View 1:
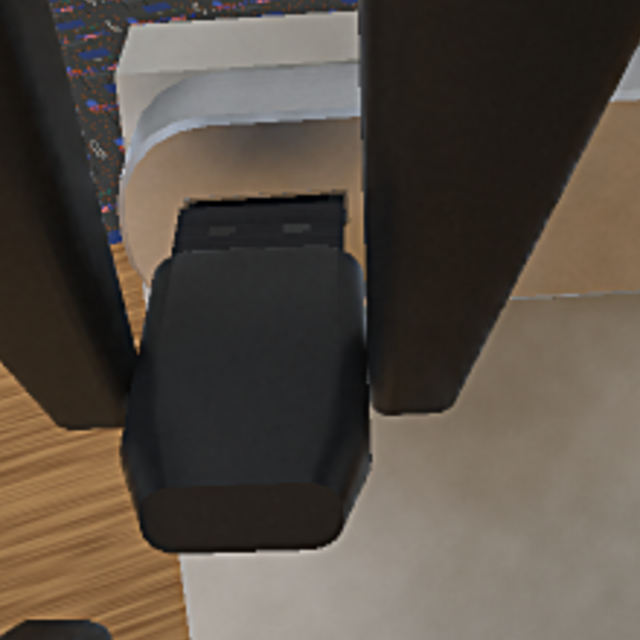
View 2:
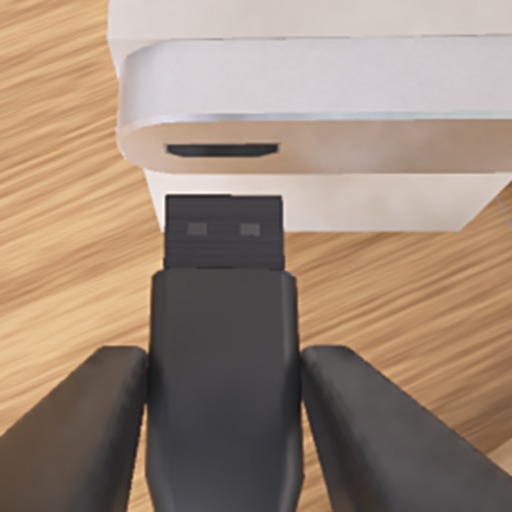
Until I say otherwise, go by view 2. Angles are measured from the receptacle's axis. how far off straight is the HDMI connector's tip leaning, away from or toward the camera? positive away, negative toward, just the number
-2°
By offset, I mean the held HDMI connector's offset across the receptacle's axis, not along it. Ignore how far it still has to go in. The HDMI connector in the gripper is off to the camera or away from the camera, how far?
To the camera, 3.5 mm.
